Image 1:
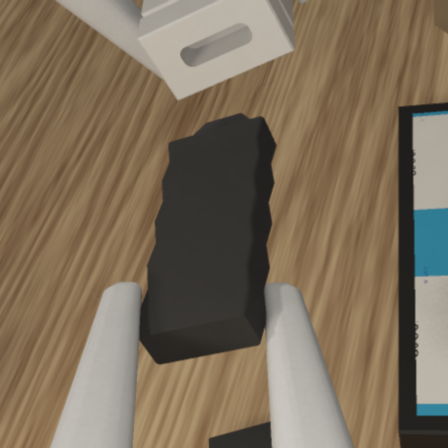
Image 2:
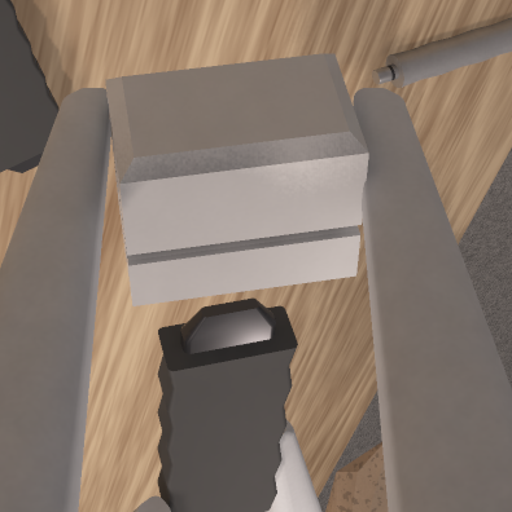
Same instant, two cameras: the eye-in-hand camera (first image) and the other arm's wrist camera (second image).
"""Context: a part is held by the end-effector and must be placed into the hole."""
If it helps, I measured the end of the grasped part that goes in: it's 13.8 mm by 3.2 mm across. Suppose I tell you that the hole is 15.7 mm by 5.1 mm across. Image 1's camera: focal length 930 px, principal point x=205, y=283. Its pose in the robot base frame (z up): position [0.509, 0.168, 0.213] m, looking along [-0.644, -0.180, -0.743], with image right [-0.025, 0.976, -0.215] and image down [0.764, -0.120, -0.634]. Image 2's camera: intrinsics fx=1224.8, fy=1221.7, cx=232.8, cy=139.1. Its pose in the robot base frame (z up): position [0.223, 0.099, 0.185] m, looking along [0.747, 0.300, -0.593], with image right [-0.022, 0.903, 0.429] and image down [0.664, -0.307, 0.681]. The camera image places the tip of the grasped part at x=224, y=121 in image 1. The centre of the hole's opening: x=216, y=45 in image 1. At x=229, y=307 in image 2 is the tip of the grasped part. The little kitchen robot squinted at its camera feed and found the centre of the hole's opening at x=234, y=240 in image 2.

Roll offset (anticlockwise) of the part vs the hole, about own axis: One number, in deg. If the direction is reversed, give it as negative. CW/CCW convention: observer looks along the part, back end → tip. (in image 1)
-5
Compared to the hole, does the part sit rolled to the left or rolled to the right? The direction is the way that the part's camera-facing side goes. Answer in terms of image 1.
Right
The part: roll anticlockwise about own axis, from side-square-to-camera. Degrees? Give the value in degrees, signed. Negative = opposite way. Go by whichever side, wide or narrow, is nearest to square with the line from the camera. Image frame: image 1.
27
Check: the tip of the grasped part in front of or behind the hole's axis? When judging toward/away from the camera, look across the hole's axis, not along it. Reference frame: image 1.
Behind
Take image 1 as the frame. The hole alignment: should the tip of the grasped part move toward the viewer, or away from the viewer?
Toward
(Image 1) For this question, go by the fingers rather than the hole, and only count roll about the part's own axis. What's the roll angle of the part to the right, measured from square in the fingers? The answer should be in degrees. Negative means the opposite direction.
-23
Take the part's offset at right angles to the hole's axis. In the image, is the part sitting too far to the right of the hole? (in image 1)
Yes
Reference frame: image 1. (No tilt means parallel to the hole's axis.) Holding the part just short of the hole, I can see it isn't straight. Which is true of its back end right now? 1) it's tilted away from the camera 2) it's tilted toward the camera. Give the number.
1
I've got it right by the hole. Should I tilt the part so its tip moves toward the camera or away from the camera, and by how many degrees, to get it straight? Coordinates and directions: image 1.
Tip away from the camera, 2°
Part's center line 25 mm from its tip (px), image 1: x=214, y=209
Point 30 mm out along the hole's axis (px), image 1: x=210, y=134
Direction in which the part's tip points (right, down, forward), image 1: [0.08, -0.74, 0.67]
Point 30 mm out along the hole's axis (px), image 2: x=235, y=375
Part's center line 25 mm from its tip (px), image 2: x=222, y=406
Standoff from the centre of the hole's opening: 20.3 mm
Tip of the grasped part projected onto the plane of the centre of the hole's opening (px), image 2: x=228, y=212
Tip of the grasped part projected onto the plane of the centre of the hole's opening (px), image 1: x=227, y=63
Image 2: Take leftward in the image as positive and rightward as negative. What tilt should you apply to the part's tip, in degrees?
3°
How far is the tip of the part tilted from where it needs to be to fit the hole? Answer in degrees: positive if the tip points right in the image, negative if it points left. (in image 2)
+3°
